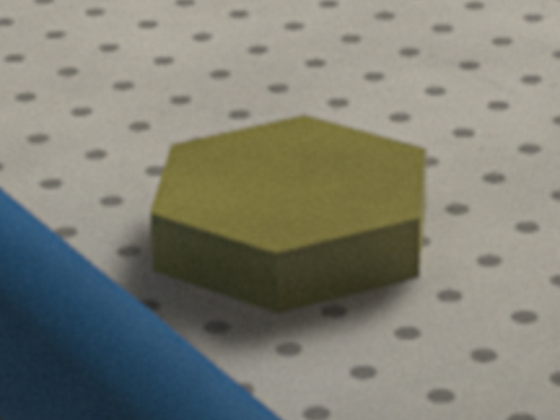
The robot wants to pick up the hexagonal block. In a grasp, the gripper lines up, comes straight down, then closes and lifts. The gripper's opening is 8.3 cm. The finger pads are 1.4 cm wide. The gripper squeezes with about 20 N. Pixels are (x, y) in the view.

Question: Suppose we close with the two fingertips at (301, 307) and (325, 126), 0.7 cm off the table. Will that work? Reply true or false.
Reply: true
